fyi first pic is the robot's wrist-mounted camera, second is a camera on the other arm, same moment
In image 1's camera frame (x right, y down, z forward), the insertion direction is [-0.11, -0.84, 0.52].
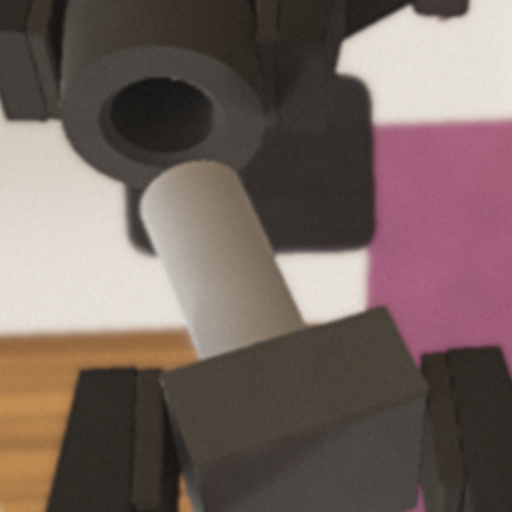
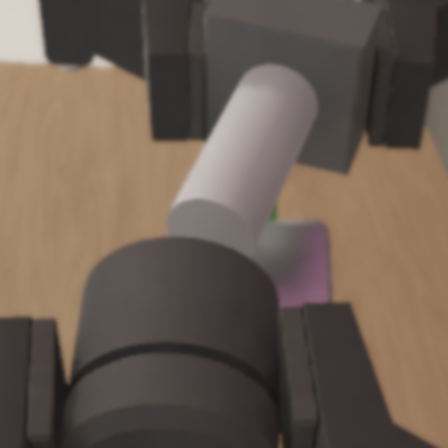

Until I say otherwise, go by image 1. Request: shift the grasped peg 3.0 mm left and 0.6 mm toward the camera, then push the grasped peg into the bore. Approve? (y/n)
No. Swing the grasped peg's rear end 17° left and 3° away from the camera, pivoting on its tip. Then make that move, and guide it straight in.

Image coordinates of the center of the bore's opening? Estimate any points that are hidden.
[163, 123]

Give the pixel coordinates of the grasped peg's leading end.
[191, 199]

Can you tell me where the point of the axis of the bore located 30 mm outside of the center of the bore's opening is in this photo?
[164, 339]

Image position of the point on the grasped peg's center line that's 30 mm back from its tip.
[285, 413]

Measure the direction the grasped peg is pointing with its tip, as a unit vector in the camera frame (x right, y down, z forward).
[-0.39, -0.78, 0.49]

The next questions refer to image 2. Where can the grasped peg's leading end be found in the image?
[210, 235]

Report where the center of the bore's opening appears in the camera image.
[181, 305]

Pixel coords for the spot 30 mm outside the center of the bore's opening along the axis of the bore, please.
[194, 136]

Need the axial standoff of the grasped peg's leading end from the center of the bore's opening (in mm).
10.8 mm

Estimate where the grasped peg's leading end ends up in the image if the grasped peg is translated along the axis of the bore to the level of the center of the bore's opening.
[206, 301]

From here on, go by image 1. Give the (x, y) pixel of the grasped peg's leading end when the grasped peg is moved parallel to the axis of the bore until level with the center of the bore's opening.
[190, 128]
